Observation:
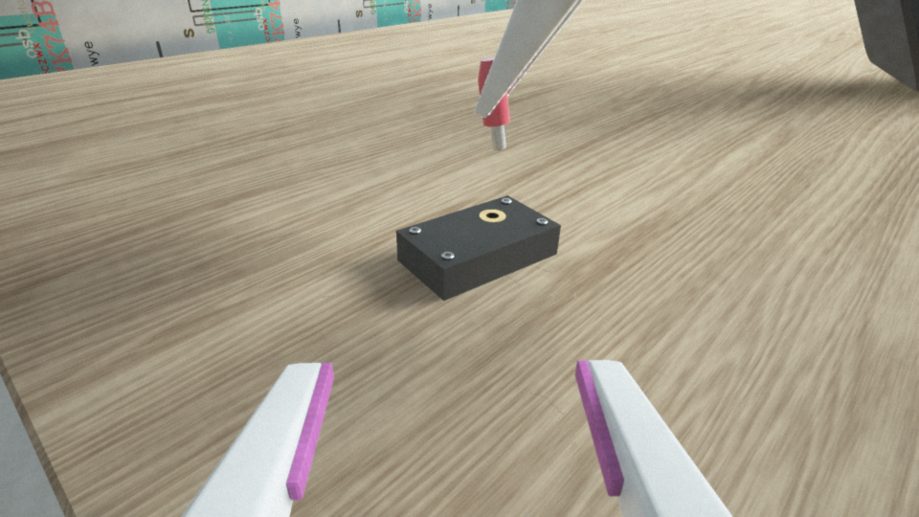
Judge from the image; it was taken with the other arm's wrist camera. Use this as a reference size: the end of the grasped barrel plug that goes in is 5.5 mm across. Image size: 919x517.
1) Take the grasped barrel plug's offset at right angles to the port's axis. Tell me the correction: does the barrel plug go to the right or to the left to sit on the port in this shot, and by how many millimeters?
To the left, 1.2 millimeters
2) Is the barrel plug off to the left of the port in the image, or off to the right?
It's off to the right.
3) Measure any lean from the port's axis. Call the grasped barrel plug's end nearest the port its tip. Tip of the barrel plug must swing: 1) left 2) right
1
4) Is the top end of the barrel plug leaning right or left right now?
Left
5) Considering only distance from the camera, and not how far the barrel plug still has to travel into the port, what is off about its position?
It is too far from the camera
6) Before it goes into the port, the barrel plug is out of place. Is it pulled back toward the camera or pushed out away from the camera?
Pushed out
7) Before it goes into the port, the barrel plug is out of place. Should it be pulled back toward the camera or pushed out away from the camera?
Pulled back
